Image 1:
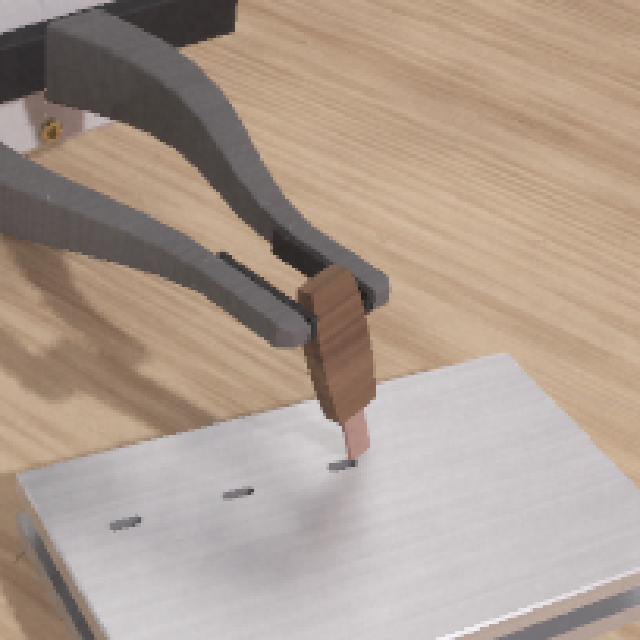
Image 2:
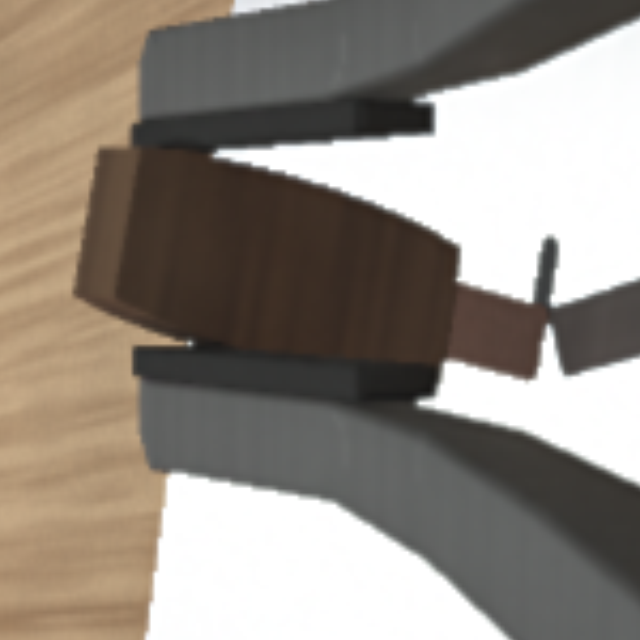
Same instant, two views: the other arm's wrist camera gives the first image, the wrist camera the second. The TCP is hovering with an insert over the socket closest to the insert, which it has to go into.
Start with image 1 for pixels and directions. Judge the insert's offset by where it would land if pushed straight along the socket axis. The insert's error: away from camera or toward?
Away from the camera.

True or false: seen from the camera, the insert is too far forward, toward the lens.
False

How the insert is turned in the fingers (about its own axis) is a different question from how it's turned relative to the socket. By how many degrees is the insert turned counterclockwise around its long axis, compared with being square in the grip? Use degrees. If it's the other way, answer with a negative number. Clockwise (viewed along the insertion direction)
-1

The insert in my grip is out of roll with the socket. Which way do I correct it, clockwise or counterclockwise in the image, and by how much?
Clockwise, by 15°.

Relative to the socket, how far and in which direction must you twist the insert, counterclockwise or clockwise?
Twist it 15° clockwise.

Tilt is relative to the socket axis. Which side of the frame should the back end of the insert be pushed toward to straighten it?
Right

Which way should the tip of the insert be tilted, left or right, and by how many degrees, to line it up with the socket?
Left, 17 degrees

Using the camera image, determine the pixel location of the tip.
(360, 452)

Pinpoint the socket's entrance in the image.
(342, 464)

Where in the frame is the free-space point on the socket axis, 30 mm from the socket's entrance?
(370, 303)

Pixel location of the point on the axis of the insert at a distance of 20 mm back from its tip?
(338, 348)

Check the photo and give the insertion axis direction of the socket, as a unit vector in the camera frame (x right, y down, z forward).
[-0.05, 0.79, 0.62]

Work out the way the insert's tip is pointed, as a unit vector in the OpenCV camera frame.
[0.24, 0.78, 0.58]

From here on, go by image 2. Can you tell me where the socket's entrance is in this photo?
(545, 279)

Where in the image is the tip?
(536, 344)

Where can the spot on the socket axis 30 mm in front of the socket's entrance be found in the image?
(73, 281)

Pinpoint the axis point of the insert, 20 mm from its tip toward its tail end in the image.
(284, 272)

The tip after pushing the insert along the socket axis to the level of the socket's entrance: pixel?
(545, 344)

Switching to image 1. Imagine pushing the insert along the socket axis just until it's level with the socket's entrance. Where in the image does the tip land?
(359, 455)

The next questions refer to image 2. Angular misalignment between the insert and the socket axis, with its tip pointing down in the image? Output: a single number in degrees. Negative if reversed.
+12
